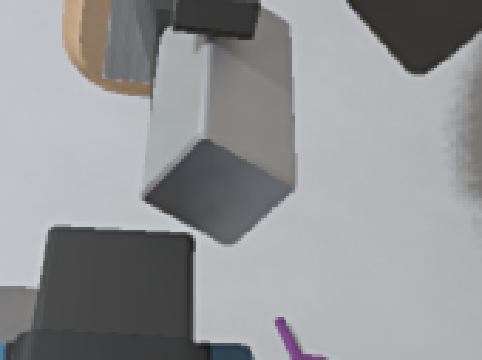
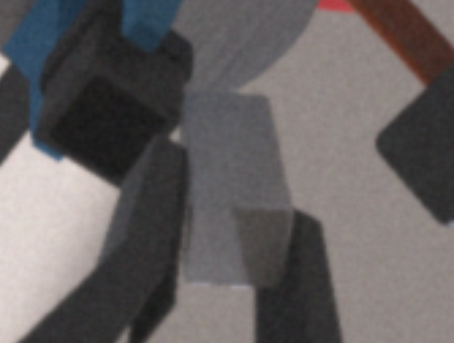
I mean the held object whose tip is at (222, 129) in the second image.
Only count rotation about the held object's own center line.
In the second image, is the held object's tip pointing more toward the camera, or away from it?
away

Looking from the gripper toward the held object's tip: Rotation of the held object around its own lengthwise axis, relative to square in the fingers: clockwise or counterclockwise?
counterclockwise
